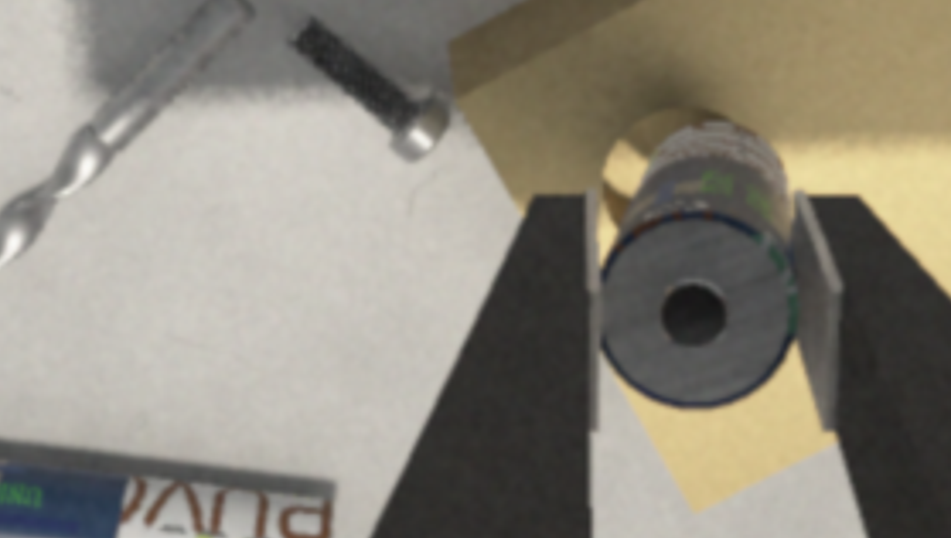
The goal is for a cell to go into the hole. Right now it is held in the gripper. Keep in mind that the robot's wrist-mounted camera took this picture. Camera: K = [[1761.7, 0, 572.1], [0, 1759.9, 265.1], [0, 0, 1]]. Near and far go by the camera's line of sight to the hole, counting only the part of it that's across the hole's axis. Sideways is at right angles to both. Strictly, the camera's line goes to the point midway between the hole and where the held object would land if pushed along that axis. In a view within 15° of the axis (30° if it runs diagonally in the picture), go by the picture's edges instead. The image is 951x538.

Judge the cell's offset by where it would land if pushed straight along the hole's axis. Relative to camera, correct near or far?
Far
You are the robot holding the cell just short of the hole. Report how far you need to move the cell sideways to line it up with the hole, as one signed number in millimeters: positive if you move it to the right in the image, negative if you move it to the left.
-3.2 mm
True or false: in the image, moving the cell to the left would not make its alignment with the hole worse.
True
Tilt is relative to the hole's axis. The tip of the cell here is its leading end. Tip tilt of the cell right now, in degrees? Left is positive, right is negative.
-6°
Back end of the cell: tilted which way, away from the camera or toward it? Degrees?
Toward the camera, 14°
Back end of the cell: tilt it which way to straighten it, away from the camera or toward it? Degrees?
Away from the camera, 14°
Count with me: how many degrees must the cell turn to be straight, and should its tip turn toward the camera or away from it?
14 degrees, toward the camera.
